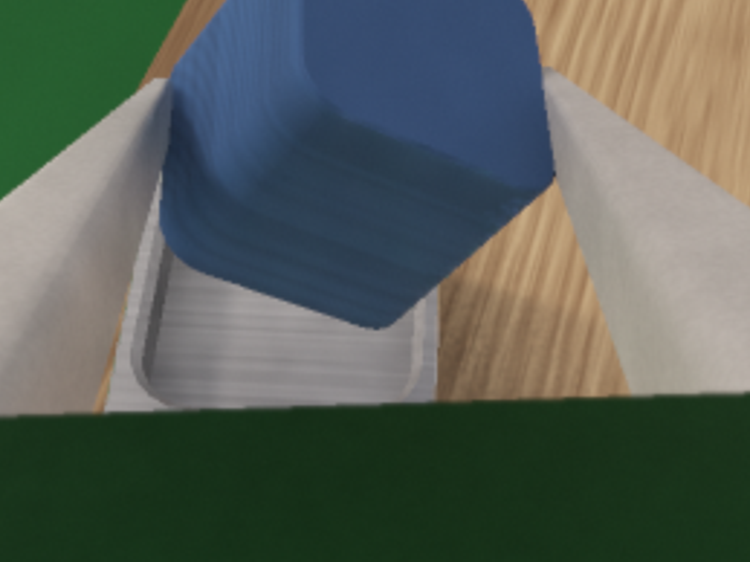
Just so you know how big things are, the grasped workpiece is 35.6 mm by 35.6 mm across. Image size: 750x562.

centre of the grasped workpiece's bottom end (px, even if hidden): (284, 191)
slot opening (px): (284, 289)
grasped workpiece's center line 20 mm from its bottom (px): (367, 103)
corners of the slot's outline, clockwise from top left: (173, 181), (420, 193), (409, 412), (131, 397)
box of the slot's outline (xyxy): [131, 181, 420, 412]
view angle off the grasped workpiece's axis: 48°
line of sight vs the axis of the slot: 35°
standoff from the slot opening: 32.8 mm
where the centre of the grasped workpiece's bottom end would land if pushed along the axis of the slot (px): (295, 329)
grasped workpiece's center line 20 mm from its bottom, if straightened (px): (276, 88)
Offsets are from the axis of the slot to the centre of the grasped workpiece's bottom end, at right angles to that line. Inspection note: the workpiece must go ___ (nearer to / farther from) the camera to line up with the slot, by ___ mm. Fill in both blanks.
Farther from, 7.3 mm
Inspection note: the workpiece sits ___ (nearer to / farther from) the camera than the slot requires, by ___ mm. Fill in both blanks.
Nearer to, 7.3 mm
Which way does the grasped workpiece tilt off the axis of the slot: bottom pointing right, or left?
left
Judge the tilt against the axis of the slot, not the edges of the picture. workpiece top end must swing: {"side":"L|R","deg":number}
{"side":"L","deg":33}
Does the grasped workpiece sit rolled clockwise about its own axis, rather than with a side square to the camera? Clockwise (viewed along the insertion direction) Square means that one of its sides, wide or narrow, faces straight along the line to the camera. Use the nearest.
no
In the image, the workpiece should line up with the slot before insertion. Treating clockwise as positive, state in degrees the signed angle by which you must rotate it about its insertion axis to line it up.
+5°
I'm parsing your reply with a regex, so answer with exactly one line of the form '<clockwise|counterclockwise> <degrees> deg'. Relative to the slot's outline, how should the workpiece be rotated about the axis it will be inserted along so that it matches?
clockwise 5 deg
